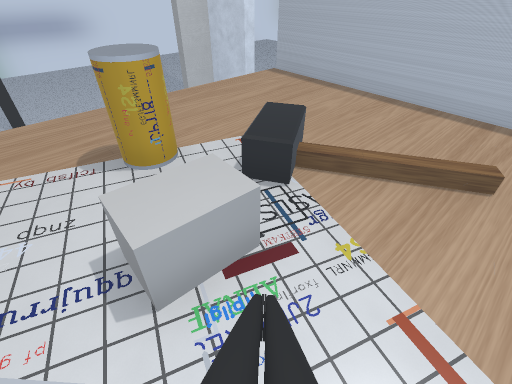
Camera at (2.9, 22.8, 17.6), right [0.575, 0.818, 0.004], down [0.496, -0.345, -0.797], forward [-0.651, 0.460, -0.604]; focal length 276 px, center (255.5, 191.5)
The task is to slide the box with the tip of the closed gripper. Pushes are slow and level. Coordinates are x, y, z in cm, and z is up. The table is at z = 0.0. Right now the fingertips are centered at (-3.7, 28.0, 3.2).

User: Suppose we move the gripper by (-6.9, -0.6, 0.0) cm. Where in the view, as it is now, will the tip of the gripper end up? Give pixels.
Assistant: (198, 236)

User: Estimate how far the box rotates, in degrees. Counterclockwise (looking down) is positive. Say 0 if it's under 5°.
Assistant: 0
